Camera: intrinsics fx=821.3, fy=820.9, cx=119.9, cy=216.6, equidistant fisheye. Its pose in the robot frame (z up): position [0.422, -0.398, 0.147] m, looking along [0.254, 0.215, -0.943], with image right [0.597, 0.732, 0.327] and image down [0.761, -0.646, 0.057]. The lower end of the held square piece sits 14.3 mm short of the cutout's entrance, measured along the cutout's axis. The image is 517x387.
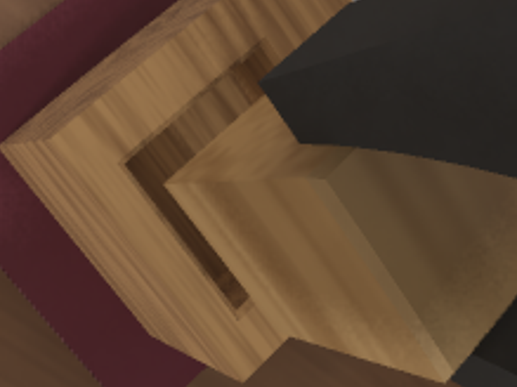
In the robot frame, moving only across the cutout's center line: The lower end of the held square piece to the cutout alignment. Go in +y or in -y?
+y
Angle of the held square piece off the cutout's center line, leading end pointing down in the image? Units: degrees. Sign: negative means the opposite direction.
2
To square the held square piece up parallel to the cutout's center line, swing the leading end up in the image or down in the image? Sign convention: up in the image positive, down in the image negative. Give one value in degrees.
2
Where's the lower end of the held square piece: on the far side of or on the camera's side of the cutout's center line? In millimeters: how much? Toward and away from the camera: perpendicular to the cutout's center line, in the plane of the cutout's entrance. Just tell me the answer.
camera's side, 3 mm
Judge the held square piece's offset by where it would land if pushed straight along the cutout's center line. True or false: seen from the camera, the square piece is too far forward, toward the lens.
True
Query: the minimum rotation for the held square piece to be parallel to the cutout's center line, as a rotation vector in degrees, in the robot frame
[0, 3, 0]
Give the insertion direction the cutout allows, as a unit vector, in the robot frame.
[0.00, 0.00, -1.00]
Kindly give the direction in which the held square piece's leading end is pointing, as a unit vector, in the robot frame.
[0.05, 0.00, -1.00]
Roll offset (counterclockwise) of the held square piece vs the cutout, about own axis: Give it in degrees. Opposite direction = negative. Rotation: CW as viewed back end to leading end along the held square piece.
0
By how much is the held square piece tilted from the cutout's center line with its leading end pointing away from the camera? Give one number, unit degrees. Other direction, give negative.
2
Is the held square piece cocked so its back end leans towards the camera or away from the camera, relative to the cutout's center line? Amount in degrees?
towards, 2 deg
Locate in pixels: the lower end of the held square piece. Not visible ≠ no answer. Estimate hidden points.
(286, 197)
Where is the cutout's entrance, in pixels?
(252, 178)
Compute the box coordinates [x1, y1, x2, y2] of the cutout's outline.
[126, 45, 361, 311]
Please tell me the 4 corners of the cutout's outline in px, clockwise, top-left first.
(126, 163), (264, 45), (361, 191), (239, 311)
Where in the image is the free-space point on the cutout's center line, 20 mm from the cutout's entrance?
(329, 180)
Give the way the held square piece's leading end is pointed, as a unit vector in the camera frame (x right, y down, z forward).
[-0.30, -0.02, 0.95]
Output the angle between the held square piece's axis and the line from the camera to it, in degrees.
29 deg
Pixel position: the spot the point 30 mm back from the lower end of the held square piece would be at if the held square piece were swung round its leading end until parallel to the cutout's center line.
(442, 208)
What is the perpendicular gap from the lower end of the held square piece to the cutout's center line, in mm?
4 mm
